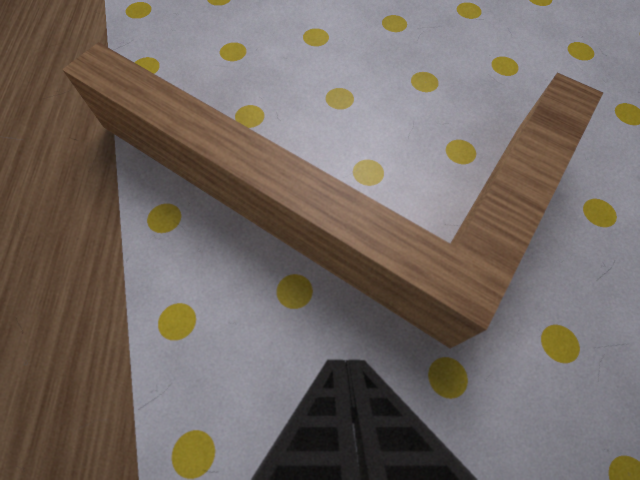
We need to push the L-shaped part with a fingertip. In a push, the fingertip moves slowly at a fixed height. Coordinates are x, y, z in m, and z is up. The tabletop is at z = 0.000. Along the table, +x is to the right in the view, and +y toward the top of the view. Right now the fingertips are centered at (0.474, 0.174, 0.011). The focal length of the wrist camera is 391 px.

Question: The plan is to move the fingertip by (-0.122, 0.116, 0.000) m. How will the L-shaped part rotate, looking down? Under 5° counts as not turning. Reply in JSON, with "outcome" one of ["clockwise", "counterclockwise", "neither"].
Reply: {"outcome": "neither"}

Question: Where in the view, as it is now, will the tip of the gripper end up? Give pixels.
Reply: (52, 82)

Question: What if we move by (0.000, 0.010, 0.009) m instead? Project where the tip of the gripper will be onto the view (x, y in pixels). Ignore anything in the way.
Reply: (347, 328)

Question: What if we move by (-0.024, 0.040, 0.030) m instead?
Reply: (264, 203)
